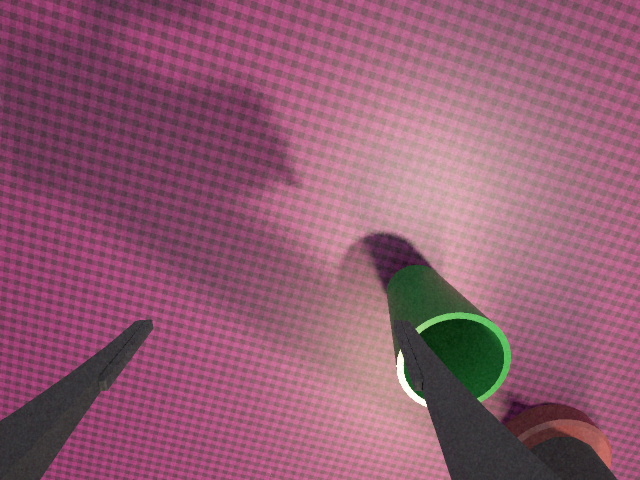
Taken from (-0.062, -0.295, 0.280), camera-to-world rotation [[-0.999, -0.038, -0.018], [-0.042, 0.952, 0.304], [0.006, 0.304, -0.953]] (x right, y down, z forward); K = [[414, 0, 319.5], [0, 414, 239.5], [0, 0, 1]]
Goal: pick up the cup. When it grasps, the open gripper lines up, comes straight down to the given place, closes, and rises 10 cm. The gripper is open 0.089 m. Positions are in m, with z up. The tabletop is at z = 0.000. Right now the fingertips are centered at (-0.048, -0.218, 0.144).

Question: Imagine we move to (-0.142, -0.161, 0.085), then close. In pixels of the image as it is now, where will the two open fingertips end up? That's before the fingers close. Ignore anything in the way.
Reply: (373, 368) and (534, 369)

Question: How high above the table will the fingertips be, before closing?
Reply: 0.085 m

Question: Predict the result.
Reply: It's held firmly, and lifts cleanly.

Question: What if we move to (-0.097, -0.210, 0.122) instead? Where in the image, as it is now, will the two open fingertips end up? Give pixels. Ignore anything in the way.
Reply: (287, 317) and (494, 318)

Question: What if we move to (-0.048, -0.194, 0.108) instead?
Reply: (185, 330) and (374, 331)
